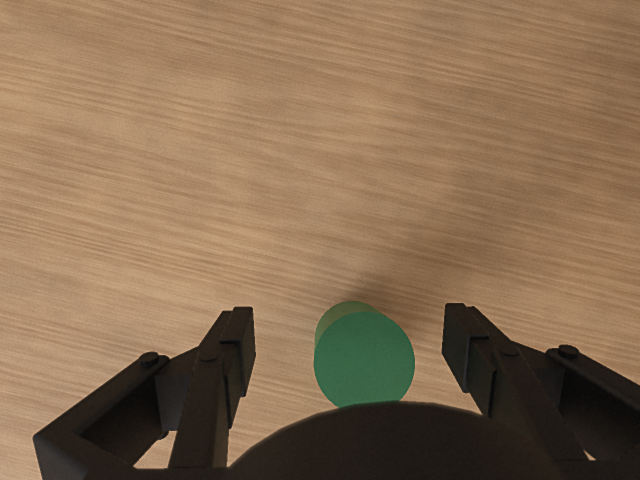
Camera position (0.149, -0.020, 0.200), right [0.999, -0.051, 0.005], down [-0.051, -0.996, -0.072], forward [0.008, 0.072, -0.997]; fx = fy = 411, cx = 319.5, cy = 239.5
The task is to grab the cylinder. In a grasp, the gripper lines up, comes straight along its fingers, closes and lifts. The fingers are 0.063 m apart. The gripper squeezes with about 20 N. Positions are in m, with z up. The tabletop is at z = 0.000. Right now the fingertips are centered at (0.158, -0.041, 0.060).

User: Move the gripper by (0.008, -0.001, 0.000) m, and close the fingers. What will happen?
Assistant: The fingers miss it, and close on air.

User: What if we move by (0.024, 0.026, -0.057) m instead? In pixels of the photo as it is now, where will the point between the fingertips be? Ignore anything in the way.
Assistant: (387, 255)

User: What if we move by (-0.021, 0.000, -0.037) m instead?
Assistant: (293, 320)
